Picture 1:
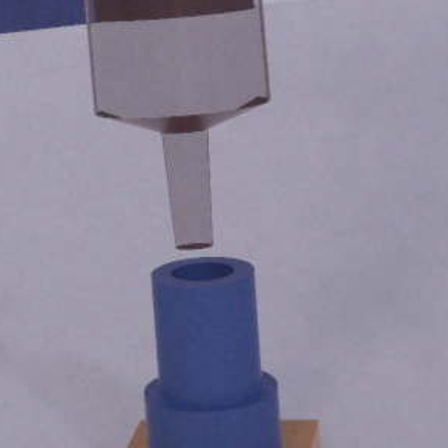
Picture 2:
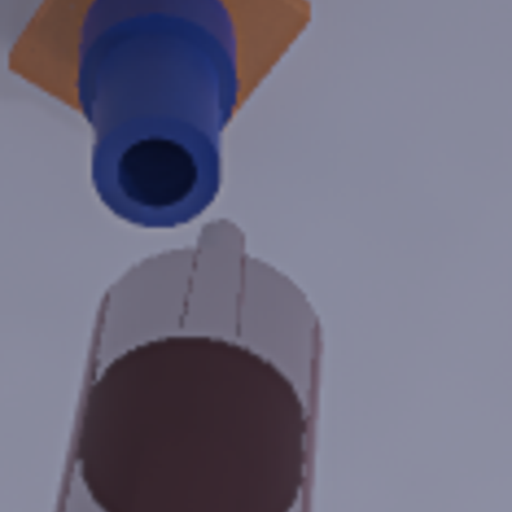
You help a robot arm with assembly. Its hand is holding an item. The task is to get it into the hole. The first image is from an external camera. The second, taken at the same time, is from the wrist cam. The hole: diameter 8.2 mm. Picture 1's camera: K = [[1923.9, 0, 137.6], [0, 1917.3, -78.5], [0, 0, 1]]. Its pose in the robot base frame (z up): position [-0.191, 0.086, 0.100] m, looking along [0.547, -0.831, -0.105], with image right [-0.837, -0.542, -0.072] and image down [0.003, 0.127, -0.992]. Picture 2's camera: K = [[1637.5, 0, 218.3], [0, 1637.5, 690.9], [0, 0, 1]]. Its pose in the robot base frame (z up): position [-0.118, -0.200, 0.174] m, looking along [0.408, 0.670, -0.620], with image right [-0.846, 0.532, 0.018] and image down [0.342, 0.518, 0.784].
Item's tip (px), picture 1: x=194, y=246
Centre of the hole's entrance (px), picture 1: x=202, y=271
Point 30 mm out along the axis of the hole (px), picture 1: x=186, y=42
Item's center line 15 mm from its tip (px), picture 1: x=184, y=126
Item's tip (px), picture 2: x=222, y=239
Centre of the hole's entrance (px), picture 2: x=156, y=173
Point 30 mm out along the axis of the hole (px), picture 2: x=155, y=366
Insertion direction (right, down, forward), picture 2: [-0.02, -0.78, 0.62]
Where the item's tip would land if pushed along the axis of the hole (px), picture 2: x=221, y=206
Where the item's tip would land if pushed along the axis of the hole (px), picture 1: x=197, y=289
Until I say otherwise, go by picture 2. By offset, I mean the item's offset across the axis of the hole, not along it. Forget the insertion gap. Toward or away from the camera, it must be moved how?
Toward the camera
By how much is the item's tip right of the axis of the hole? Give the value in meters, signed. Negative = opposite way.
0.0066
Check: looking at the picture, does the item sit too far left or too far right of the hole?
Too far right
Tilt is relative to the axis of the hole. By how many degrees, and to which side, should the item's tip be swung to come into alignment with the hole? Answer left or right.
6 degrees, left
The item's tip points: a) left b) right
b
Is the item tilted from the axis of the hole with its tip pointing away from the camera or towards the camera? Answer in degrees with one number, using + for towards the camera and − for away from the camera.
-2
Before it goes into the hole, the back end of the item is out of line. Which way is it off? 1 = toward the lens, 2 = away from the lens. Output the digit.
1
